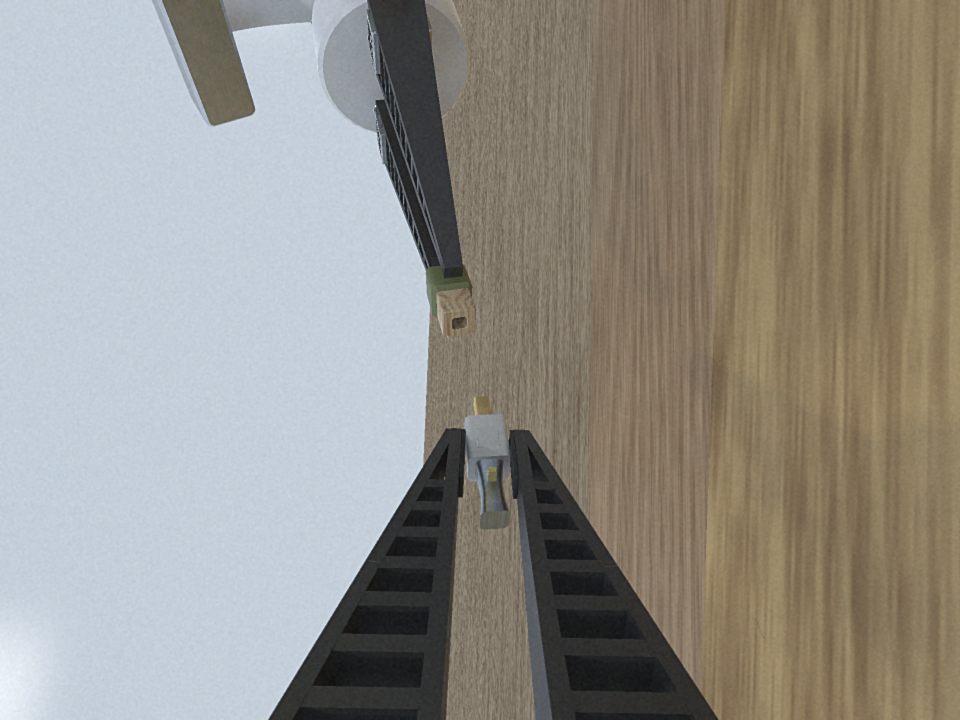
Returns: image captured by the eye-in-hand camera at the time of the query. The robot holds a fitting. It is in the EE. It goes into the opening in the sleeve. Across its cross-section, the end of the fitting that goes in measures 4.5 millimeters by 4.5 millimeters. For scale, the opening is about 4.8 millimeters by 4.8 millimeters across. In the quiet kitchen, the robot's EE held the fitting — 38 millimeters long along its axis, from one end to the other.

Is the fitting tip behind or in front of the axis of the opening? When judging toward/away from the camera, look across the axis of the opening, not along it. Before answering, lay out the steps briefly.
Leading end at (481, 401), opening at (459, 323)
Gap along the axis ≈ 29.9 mm
Pushed straight in, it lands at (459, 332)
Its miss has a component of 9.1 px away from the viewer
Scale that way ≈ 2.24 px/mm
Offset = 9.1 / 2.24 = 4.1 mm
=> behind
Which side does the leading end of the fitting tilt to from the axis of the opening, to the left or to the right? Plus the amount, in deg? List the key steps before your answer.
Leading end at (481, 401)
30 mm back along its center line: (491, 492)
If it were straight, that would be at (509, 488)
The difference has a component of 18.1 px to the left
At about 3.93 px/mm, that's 18.1 / 3.93 = 4.6 mm
Its back end leans asin(4.6 / 30) = 9° that way, so its leading end points to the right
=> 9° right
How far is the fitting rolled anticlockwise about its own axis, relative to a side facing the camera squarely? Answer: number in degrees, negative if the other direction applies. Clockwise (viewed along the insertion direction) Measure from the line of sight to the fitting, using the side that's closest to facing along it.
-6
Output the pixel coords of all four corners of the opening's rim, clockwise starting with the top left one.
(452, 318), (466, 316), (466, 327), (452, 330)
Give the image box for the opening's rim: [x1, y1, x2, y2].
[452, 316, 466, 330]
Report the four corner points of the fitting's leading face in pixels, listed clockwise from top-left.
(473, 396), (489, 395), (488, 405), (473, 406)
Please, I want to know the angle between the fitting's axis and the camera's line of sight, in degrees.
51
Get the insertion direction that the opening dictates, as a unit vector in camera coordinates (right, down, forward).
[-0.24, -0.69, 0.68]
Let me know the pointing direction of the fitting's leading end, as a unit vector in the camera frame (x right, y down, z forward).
[-0.09, -0.73, 0.68]
